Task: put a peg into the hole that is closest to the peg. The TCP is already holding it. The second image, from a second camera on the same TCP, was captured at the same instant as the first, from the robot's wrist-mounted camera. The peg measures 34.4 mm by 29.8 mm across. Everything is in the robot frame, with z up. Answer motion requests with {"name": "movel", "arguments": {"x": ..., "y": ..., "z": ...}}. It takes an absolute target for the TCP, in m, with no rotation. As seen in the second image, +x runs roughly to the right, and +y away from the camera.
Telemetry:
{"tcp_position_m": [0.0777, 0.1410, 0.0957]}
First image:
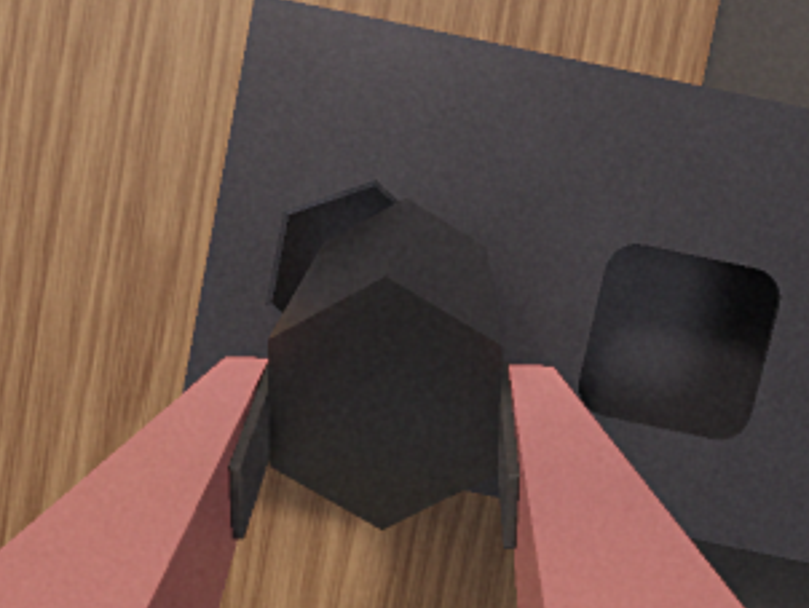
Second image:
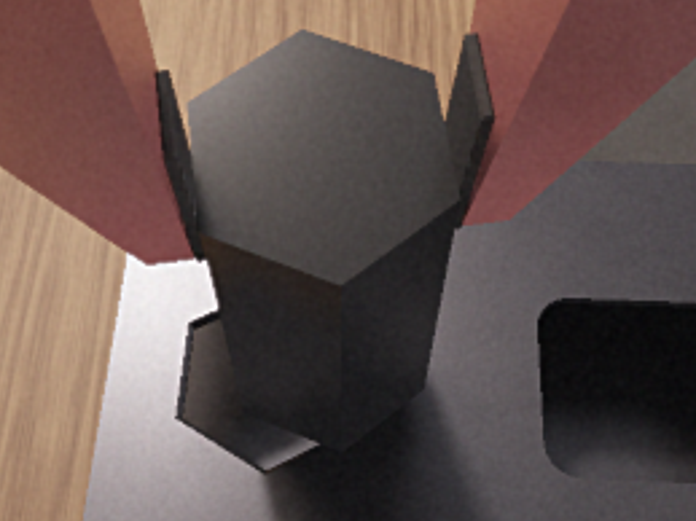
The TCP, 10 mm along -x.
{"name": "movel", "arguments": {"x": 0.0677, "y": 0.1410, "z": 0.0957}}
